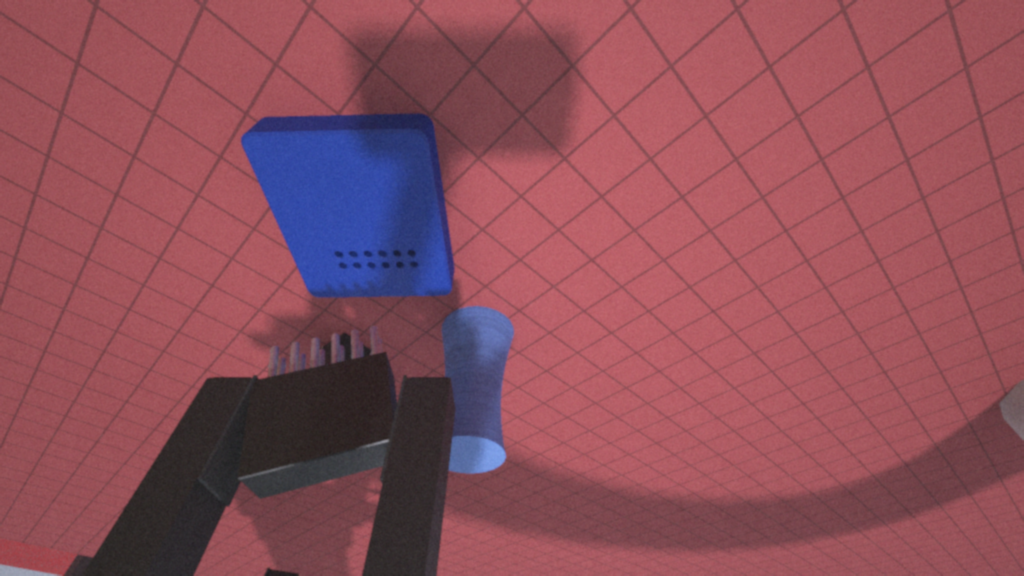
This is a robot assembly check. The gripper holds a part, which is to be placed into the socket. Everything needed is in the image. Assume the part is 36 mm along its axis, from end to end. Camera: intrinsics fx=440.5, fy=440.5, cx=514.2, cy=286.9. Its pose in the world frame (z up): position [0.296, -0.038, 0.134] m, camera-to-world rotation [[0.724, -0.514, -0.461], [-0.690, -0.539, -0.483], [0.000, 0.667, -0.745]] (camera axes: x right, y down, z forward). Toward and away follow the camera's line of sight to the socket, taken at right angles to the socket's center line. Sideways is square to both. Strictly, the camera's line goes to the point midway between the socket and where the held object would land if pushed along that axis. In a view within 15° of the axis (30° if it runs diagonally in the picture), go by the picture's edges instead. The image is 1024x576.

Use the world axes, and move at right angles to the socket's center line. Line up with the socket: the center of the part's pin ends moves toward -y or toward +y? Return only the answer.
-y

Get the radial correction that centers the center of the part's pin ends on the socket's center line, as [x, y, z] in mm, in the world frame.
[-0.8, -4.7, 0.0]

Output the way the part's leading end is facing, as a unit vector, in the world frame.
[-0.17, 0.23, -0.96]

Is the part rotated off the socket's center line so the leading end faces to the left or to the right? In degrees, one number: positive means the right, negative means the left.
-16

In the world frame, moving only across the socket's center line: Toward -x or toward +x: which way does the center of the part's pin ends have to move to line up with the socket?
-x

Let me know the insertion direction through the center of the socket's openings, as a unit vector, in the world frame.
[0.00, 0.00, -1.00]
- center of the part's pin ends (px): [328, 343]
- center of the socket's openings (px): [376, 260]
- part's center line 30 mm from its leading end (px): [326, 444]
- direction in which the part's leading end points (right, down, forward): [-0.28, -0.68, 0.68]
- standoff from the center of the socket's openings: 42.0 mm
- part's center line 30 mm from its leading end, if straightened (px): [286, 446]
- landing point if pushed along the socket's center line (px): [366, 251]
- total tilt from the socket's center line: 16°
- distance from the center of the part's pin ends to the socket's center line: 4.7 mm
